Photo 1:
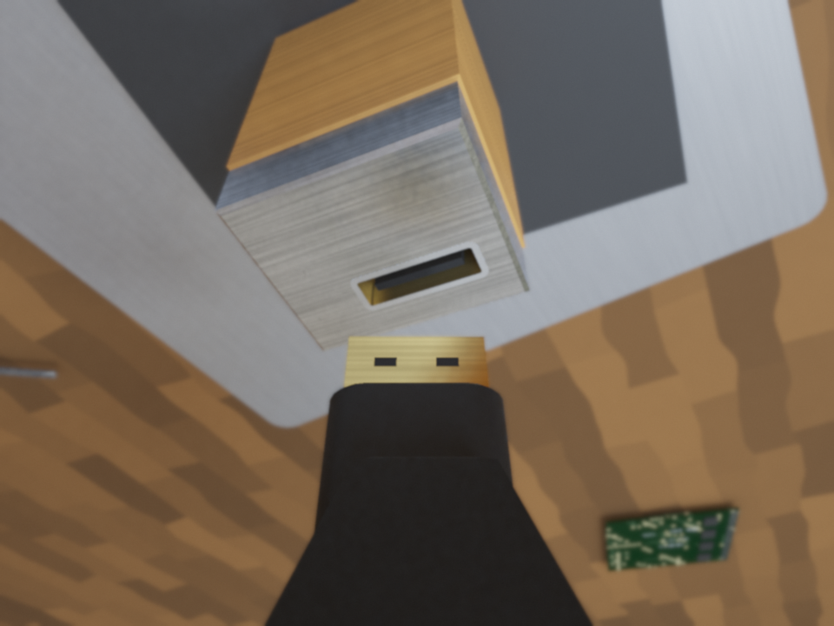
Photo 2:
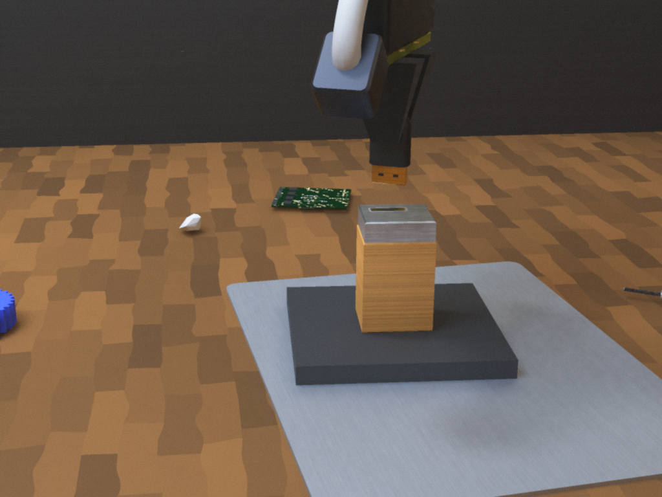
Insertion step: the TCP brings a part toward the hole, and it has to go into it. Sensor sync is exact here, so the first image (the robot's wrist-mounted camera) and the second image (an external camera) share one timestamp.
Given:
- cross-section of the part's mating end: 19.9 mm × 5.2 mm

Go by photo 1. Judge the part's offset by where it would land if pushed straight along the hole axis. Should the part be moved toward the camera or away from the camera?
away from the camera
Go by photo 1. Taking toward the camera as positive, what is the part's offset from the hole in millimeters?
0.8 mm
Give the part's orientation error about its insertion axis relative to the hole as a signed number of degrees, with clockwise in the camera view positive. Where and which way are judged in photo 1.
23°
